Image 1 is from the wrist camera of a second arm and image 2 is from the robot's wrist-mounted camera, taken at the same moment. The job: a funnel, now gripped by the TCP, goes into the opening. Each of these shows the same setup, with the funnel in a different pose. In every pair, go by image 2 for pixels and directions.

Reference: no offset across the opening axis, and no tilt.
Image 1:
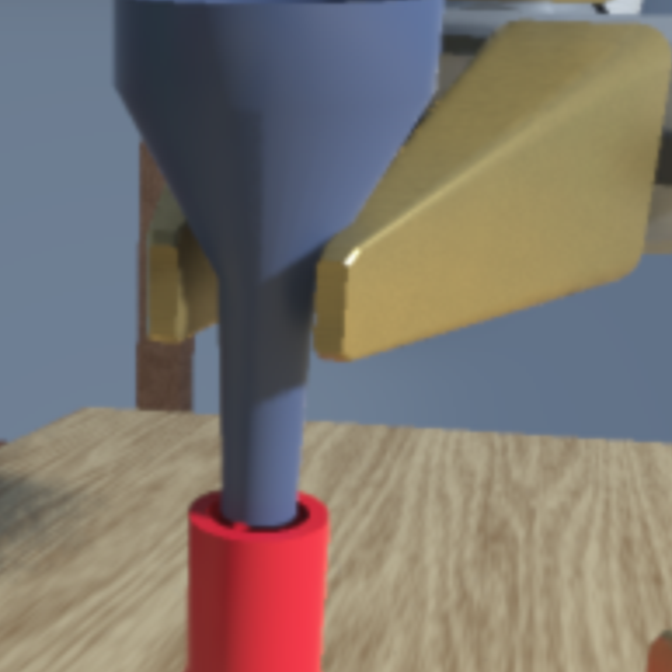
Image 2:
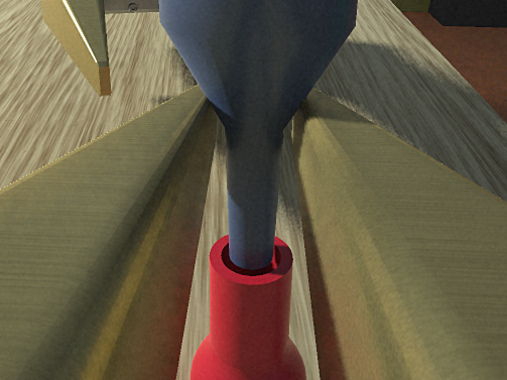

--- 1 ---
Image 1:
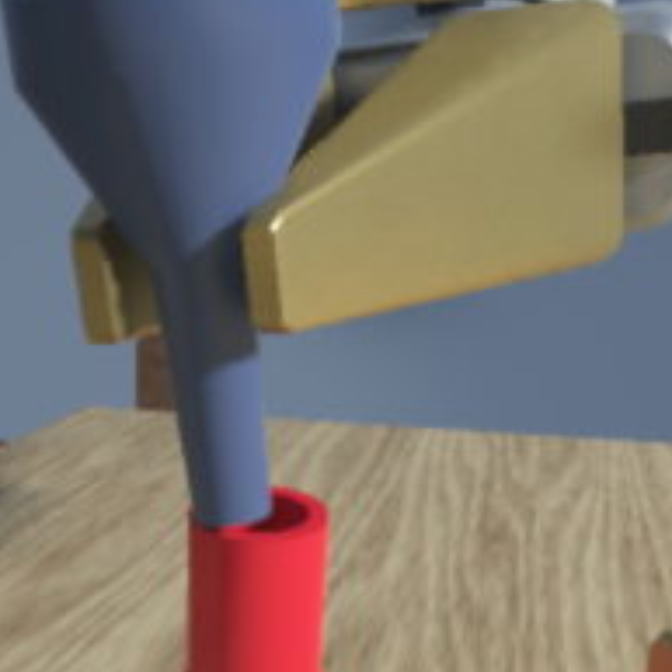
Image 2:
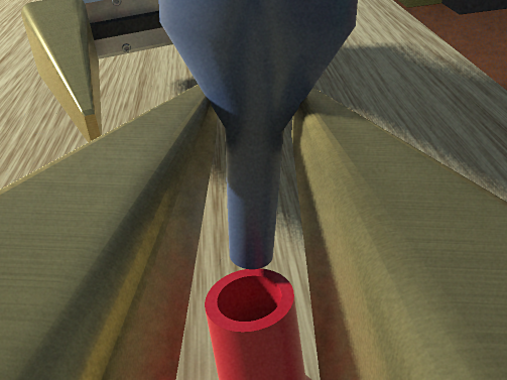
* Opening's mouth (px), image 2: x=249, y=297
